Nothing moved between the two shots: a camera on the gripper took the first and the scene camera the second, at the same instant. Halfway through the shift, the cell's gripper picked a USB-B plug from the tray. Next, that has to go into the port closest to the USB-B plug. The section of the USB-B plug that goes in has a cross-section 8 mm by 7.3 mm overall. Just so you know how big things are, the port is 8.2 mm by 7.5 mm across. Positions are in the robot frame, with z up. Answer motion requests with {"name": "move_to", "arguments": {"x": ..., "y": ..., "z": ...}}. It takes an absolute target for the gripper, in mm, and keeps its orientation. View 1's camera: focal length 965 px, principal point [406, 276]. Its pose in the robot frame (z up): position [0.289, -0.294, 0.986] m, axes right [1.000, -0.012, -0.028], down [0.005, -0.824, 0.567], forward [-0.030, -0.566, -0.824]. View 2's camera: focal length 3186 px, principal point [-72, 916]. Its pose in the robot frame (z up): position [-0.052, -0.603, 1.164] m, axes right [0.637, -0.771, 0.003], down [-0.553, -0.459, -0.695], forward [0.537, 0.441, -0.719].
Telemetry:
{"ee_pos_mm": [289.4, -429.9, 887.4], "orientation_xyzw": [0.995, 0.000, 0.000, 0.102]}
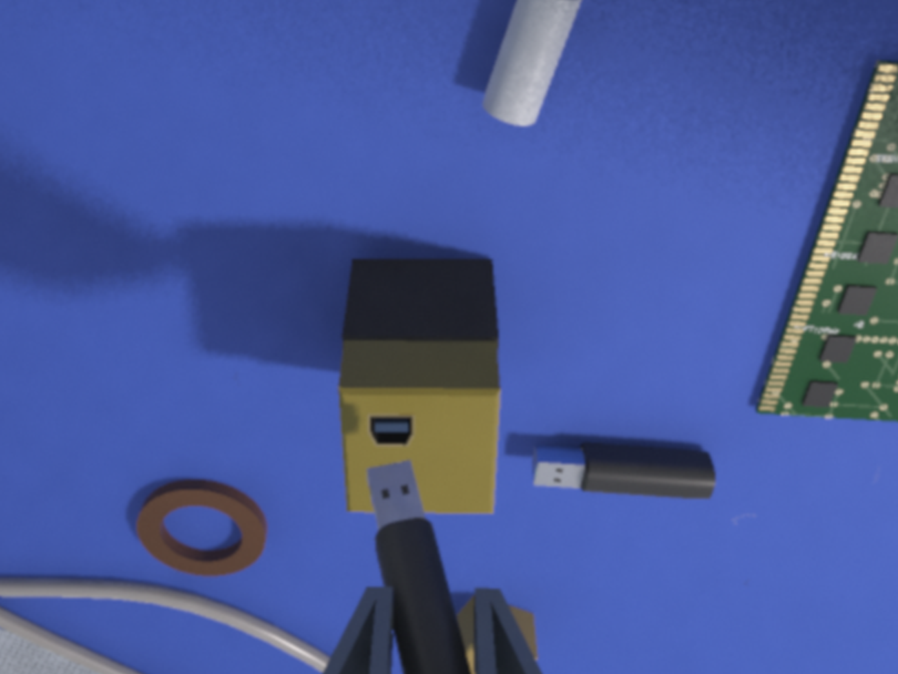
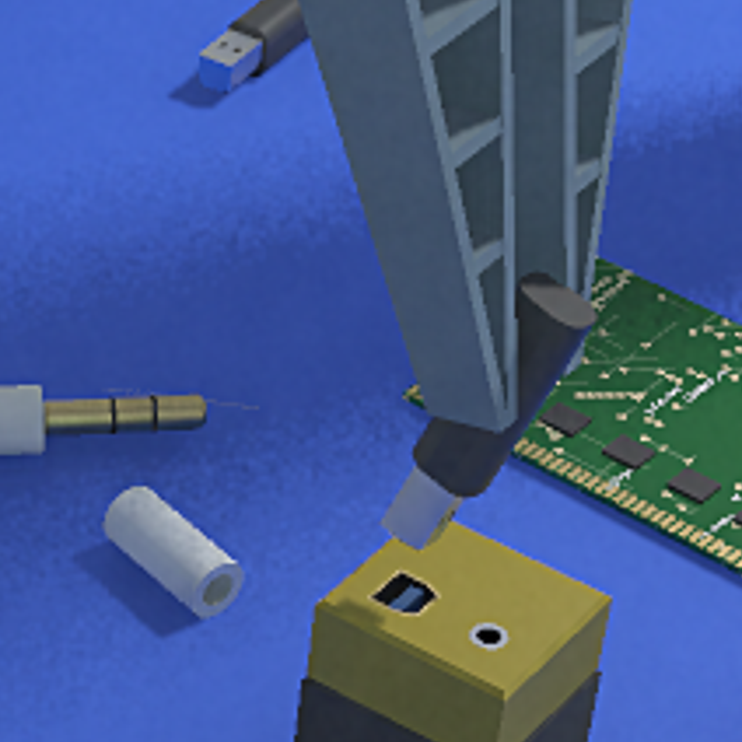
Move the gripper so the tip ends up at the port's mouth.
{"name": "move_to", "arguments": {"x": 289.5, "y": -430.7, "z": 875.4}}
